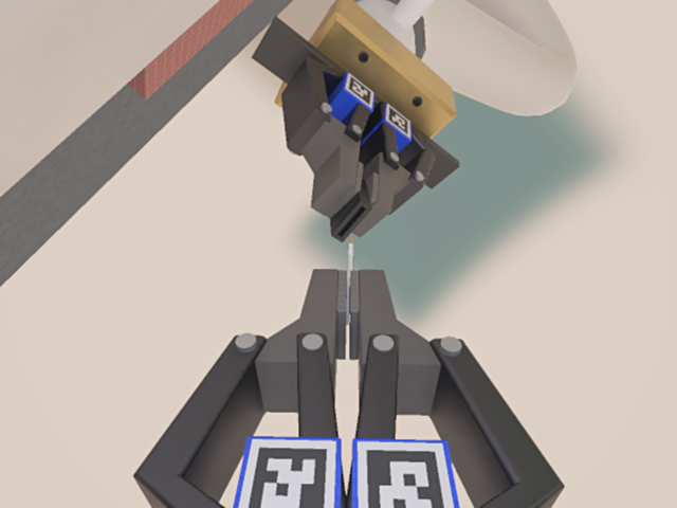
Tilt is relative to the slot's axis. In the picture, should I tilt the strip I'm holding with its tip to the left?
Yes

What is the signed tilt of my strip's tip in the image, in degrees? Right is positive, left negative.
7°

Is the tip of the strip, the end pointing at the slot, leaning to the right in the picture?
Yes

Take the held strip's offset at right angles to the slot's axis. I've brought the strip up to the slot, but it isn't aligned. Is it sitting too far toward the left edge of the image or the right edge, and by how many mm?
The left edge, 2 mm

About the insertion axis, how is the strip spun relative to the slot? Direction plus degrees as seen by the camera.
CCW 37°

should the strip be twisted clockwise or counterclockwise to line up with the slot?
clockwise

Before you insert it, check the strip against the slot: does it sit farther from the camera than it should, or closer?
Farther

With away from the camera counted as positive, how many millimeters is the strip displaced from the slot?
2 mm

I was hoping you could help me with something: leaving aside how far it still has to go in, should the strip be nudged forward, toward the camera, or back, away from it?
forward
